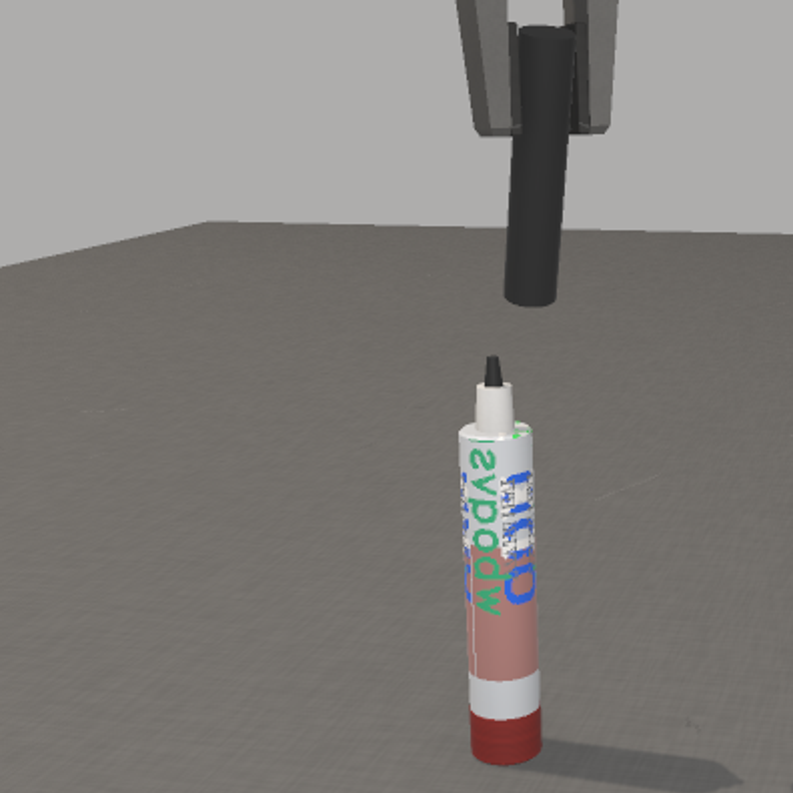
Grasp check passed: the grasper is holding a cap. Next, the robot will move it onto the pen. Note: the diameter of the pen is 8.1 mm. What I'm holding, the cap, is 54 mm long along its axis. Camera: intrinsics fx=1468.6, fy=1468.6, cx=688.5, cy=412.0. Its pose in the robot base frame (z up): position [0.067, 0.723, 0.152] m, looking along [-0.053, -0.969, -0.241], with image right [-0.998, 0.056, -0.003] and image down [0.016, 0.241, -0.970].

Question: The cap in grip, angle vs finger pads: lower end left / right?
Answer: Left
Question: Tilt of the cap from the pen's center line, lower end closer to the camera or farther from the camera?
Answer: Farther
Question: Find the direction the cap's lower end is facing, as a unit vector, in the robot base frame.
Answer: [0.10, -0.23, -0.97]
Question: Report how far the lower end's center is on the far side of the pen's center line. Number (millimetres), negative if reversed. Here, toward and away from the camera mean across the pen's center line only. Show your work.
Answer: Lower end at (529, 297), pen at (492, 357)
Gap along the axis ≈ 12.5 mm
Pushed straight on, it lands at (531, 356)
Its miss has a component of 1.0 px closer to the camera
Scale that way ≈ 0.98 px/mm
Offset = 1.0 / 0.98 = 1.0 mm
Answer: -1.0
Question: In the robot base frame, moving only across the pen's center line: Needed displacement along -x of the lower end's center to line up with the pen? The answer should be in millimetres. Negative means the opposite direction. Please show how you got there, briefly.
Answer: Move right ≈ -8.0 mm, along [-1.00, -0.07, 0.00]
Move farther from the camera ≈ 1.0 mm, along [0.07, -1.00, 0.00]
x: -8.0 × -1.0 + 1.0 × 0.07 = 8.1 mm
Answer: -8.1
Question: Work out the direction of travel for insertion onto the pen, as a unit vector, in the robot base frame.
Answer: [0.00, 0.00, -1.00]
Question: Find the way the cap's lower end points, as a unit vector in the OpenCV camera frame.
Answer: [-0.11, 0.89, 0.45]
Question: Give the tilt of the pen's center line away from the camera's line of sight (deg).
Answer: 78°
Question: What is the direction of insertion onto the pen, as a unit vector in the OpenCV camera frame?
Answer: [0.00, 0.97, 0.24]
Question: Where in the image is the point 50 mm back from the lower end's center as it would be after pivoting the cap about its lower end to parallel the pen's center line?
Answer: (522, 47)
